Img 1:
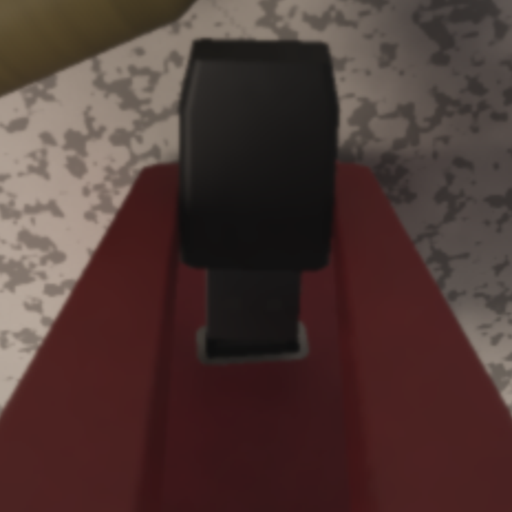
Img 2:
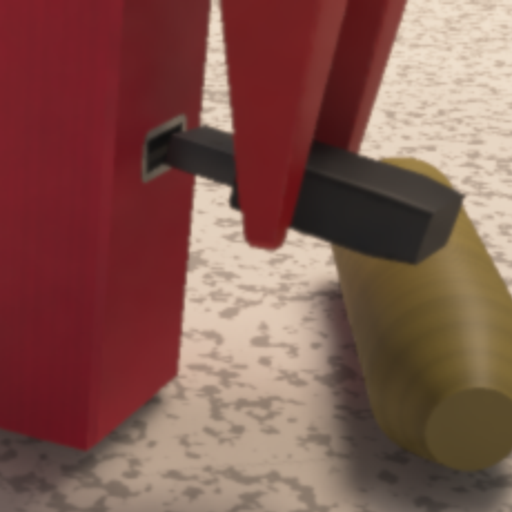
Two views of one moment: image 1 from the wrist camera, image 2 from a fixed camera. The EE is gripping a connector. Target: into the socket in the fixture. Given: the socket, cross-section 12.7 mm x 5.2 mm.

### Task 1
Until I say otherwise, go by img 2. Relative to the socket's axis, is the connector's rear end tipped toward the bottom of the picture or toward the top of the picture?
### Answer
Down

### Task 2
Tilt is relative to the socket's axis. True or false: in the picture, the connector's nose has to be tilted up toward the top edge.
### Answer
False

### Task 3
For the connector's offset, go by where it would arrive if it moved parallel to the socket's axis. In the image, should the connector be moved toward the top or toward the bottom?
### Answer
Bottom

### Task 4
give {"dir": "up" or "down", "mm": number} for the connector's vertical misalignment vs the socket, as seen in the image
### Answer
{"dir": "up", "mm": 0.9}

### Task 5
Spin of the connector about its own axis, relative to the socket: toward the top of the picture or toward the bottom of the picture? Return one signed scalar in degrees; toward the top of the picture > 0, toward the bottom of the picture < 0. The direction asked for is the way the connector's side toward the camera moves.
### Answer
5

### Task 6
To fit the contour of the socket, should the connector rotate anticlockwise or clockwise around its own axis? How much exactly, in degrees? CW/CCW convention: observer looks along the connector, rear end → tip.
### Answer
5° anticlockwise

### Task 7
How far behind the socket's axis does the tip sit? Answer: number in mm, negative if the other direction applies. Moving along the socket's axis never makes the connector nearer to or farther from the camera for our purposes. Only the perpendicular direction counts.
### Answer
-0.2

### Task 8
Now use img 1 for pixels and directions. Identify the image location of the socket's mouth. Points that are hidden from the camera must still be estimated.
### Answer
(252, 342)

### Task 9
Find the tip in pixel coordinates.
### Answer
(252, 330)

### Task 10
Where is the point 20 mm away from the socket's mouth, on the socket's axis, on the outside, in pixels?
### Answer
(251, 225)

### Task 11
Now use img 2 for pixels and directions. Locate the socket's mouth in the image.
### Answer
(164, 147)

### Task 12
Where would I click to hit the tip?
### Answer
(184, 144)

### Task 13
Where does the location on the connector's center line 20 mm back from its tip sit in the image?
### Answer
(310, 186)

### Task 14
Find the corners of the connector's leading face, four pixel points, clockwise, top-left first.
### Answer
(170, 134), (205, 123), (197, 153), (162, 165)

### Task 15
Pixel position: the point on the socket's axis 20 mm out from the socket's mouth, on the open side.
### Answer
(294, 167)

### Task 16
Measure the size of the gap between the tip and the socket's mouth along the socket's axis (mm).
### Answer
3.1

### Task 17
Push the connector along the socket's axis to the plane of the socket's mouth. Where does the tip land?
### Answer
(164, 141)

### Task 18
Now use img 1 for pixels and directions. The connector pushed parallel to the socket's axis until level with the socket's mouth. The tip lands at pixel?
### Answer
(252, 347)
